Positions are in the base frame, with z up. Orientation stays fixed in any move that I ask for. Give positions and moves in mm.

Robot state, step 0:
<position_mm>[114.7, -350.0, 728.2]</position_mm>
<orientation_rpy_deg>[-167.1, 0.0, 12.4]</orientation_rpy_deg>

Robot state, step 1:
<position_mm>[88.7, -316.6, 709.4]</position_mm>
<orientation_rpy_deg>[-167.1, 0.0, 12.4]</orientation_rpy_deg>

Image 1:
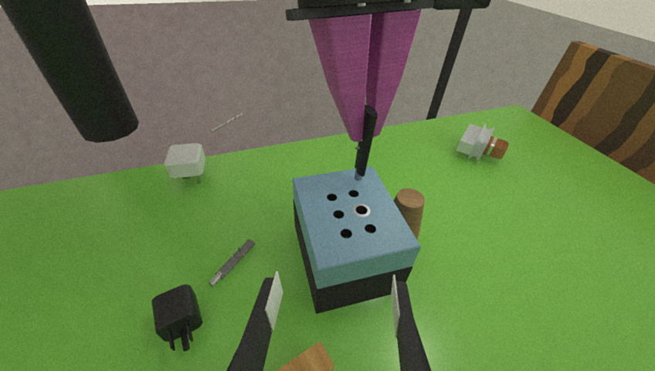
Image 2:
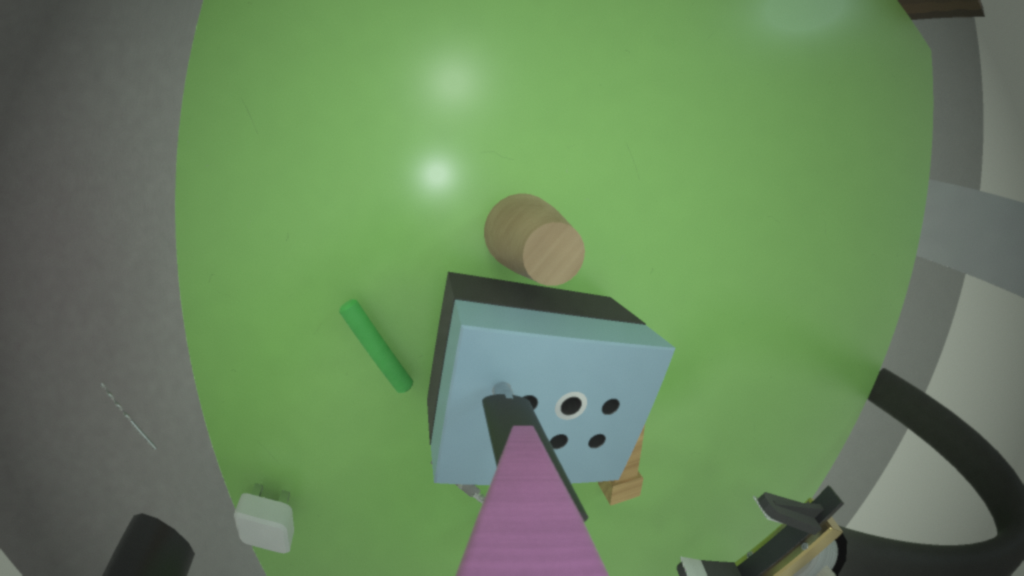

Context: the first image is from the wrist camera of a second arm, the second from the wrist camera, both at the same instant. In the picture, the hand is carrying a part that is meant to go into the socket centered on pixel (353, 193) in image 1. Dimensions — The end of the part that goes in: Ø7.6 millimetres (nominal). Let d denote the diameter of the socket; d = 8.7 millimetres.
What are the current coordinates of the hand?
[88.7, -316.6, 709.4]
